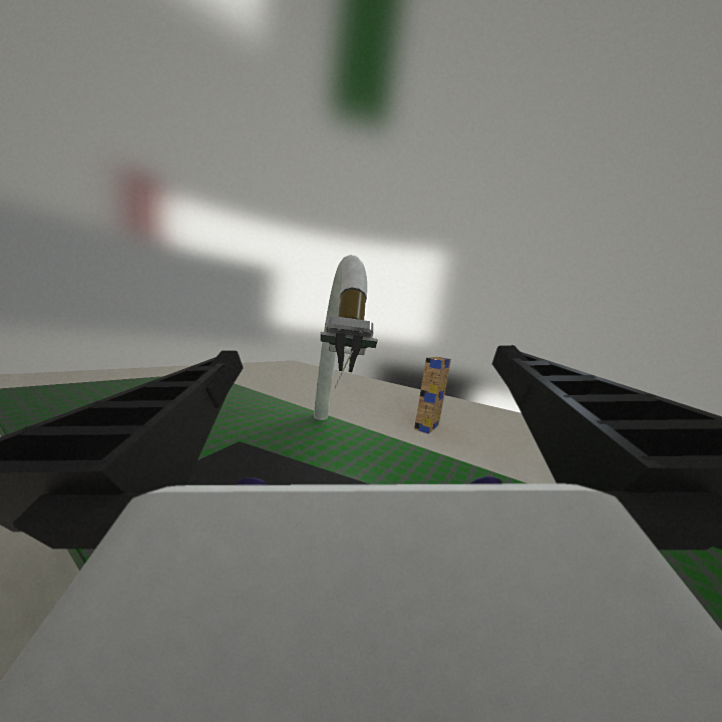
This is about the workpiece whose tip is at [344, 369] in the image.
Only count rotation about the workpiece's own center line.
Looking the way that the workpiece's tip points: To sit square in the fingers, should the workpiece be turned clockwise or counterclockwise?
Clockwise
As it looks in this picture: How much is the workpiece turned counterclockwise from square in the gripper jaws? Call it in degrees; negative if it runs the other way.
-19
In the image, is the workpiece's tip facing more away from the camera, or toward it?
Toward
